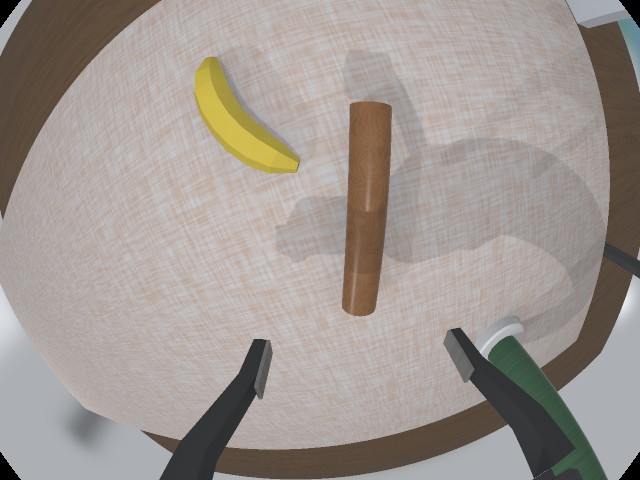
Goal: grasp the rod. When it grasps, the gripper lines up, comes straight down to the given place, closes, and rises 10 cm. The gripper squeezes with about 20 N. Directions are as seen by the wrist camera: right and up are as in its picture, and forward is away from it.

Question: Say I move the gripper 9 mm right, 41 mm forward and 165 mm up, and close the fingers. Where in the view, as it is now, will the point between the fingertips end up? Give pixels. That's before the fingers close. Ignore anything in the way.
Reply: [362, 111]

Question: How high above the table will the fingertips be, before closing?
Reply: 10 mm

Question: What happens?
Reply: It's held firmly, and lifts cleanly.

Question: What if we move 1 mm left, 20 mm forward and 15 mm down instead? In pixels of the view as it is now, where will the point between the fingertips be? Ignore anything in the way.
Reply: [355, 352]

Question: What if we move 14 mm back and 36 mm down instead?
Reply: [362, 407]
